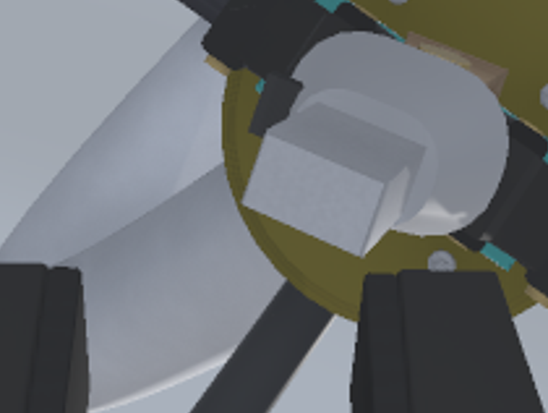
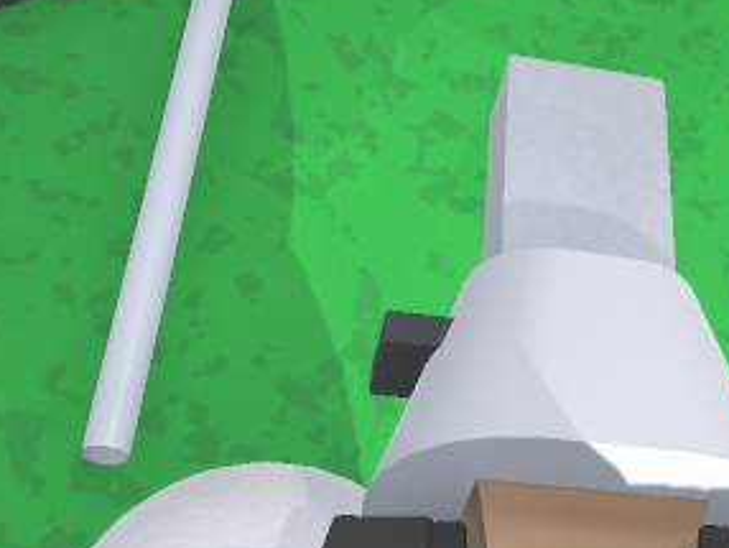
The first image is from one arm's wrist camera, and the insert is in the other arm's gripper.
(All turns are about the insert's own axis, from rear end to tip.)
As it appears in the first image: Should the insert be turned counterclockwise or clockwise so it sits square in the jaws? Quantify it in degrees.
13.6 degrees clockwise
